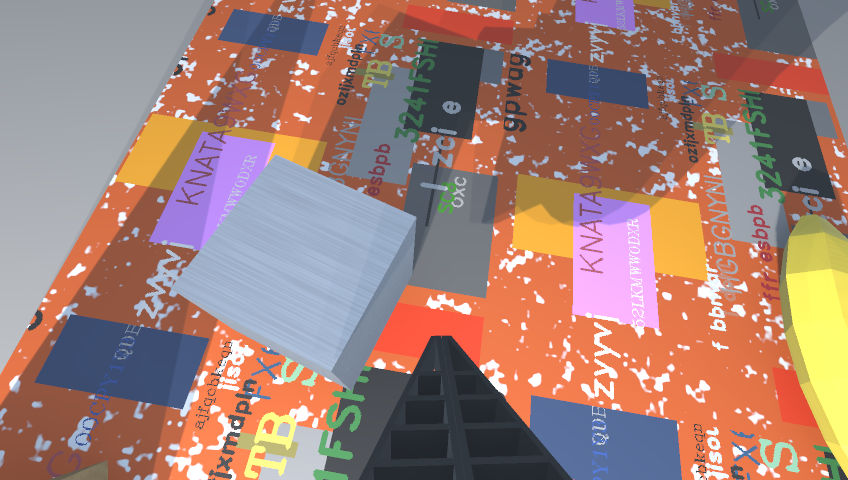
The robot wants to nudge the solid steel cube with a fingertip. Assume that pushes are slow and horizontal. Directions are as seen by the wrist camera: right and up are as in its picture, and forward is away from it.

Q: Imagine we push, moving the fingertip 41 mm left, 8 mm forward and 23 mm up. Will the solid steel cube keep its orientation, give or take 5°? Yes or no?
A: Yes

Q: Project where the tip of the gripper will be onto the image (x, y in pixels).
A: (319, 277)

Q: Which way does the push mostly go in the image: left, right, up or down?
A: left

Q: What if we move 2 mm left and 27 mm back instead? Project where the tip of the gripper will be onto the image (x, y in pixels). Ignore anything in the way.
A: (437, 379)

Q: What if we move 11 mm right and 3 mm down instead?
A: (474, 361)
